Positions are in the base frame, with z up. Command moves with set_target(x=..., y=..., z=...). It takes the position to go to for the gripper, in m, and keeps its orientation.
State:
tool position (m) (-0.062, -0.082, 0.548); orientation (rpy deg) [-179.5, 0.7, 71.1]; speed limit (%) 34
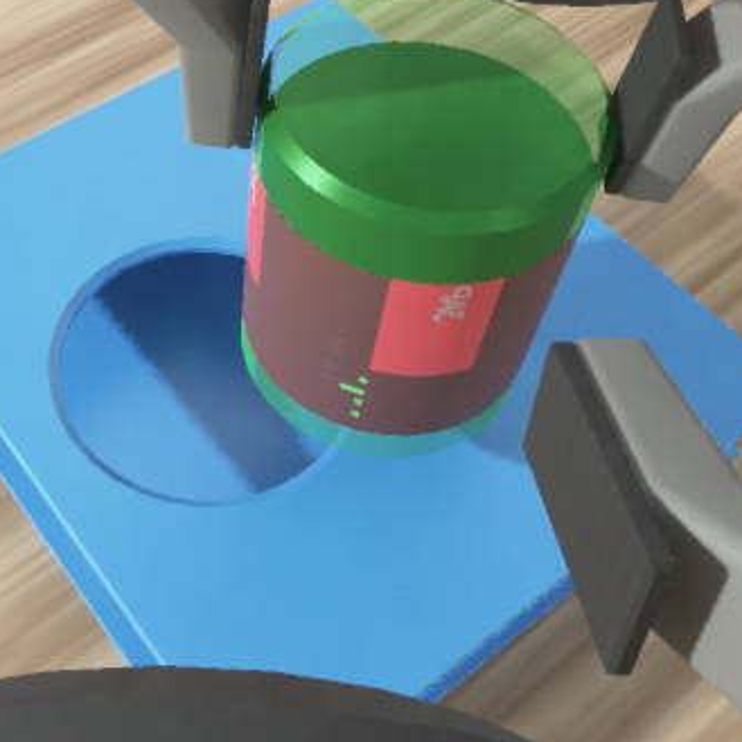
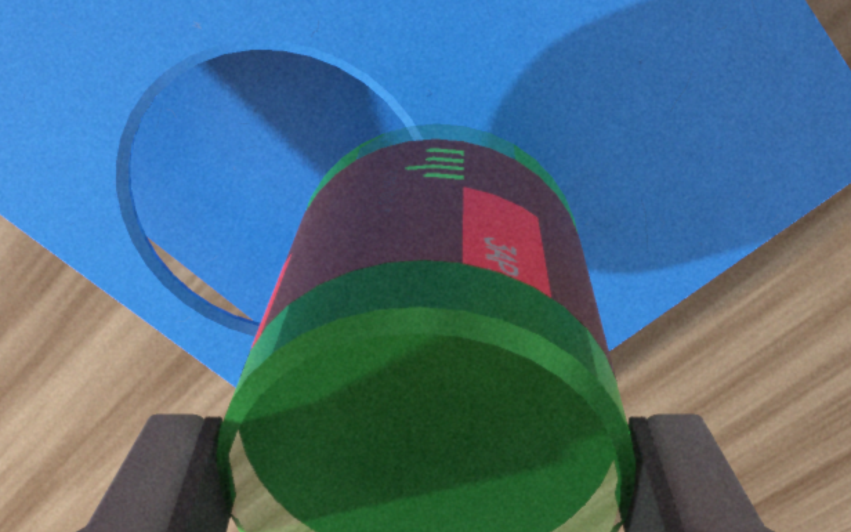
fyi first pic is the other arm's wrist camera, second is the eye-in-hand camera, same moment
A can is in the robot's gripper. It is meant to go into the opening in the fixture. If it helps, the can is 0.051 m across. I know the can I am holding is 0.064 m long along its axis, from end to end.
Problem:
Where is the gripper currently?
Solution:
(-0.062, -0.082, 0.548)
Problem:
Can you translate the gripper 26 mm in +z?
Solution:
set_target(x=-0.062, y=-0.082, z=0.574)
